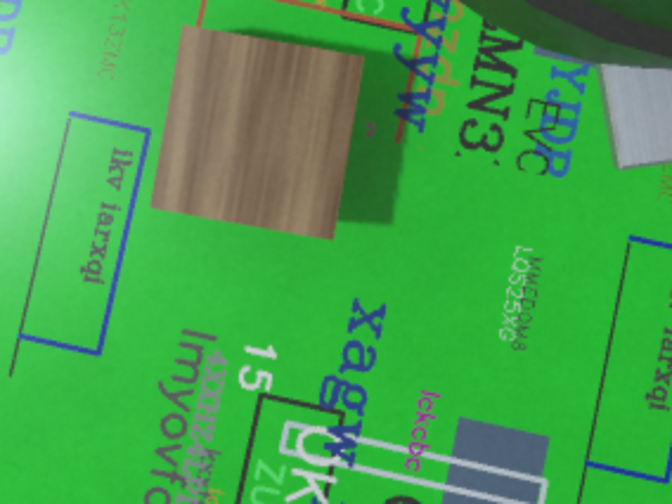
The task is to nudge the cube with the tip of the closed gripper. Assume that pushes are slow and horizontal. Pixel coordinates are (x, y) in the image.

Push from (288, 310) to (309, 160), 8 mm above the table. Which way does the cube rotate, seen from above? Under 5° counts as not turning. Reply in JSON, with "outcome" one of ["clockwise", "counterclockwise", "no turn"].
{"outcome": "counterclockwise"}

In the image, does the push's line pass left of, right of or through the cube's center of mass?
Right of it

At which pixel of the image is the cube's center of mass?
(256, 128)
